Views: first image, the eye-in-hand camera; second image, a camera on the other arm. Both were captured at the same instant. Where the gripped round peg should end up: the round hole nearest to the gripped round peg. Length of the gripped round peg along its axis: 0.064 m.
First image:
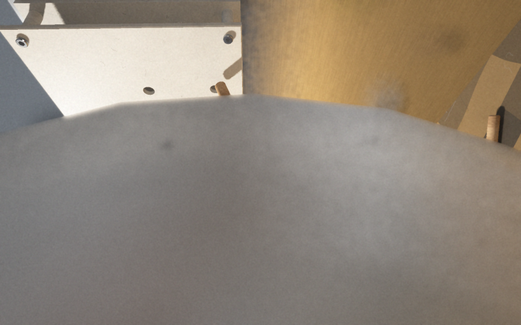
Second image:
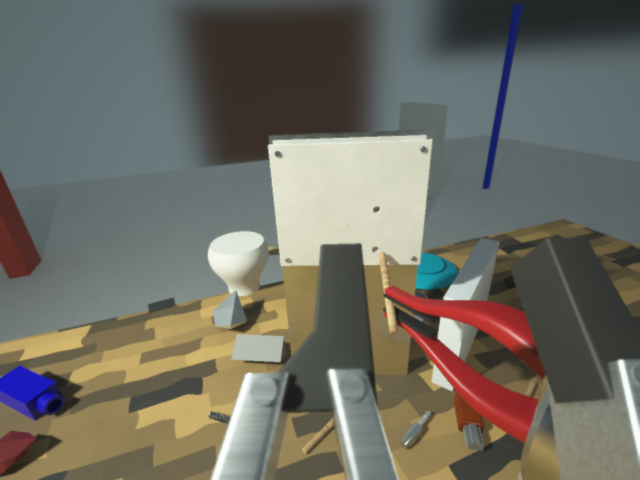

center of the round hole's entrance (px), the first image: (215, 89)
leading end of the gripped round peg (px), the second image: (382, 254)
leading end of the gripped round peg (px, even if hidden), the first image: (219, 85)
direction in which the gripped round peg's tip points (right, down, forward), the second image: [0.02, -0.69, 0.72]
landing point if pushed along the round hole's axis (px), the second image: (381, 252)
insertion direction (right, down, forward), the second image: [0.05, -0.44, 0.90]
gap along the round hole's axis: 2.2 mm
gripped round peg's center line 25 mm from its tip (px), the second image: (386, 281)
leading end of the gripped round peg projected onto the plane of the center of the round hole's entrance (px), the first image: (219, 81)
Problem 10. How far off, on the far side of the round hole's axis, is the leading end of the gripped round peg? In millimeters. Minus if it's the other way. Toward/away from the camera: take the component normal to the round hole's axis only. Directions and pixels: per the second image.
+3.5
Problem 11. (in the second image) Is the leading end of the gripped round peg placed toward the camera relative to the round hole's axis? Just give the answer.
no
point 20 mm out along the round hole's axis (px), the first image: (215, 122)
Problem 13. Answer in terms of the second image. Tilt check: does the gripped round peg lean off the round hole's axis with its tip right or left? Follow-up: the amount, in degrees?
4° right
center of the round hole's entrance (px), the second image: (375, 249)
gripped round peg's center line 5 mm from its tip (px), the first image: (223, 92)
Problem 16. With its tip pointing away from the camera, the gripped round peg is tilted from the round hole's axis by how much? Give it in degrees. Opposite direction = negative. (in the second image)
-18
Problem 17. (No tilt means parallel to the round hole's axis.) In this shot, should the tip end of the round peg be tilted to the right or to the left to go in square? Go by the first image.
It should be tilted to the right.
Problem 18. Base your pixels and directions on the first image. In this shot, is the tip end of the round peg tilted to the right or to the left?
It's tilted to the left.
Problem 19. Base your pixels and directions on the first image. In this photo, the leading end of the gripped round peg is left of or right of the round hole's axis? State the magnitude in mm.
2.0 mm right
